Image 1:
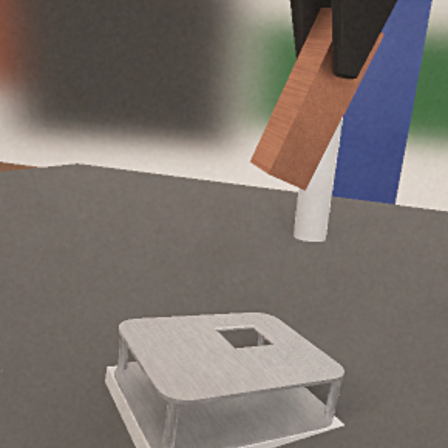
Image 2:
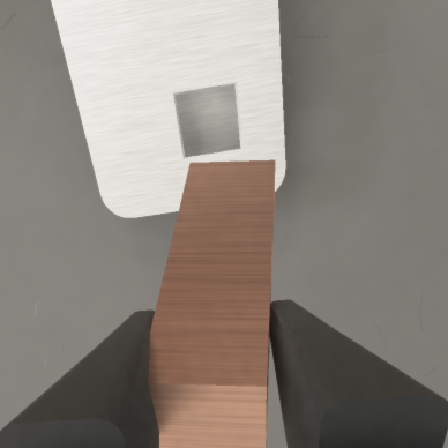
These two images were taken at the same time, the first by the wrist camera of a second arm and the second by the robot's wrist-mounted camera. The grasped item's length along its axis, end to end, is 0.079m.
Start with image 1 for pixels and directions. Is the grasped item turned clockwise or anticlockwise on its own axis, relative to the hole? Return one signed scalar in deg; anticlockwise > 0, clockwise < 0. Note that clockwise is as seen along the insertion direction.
-4
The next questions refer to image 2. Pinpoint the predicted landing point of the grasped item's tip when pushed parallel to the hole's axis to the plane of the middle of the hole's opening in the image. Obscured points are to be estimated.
(220, 135)
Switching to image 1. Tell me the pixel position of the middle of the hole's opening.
(244, 335)
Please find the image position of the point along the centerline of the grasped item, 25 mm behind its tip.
(299, 130)
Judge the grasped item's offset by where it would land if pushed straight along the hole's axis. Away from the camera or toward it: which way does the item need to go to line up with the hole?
toward
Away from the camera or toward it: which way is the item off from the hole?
away
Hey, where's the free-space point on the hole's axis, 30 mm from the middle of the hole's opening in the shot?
(253, 284)
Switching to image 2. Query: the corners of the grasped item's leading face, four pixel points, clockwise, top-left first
(190, 162), (275, 160), (273, 234), (197, 234)
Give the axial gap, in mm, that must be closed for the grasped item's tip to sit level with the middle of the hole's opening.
87.6 mm
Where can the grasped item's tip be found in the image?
(233, 200)
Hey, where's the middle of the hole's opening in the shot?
(209, 123)
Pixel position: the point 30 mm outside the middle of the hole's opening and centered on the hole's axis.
(211, 138)
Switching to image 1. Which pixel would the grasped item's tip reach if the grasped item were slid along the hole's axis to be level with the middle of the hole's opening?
(250, 332)
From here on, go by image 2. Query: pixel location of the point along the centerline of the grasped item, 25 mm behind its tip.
(227, 253)
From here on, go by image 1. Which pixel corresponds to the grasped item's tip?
(277, 176)
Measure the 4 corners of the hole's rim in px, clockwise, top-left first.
(215, 328), (253, 325), (275, 343), (235, 347)
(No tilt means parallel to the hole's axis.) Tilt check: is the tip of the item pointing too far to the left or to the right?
left
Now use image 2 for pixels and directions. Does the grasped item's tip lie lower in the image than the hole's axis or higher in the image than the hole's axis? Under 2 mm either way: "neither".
Lower
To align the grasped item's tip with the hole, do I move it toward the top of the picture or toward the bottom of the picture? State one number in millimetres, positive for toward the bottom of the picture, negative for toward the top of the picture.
-4.9
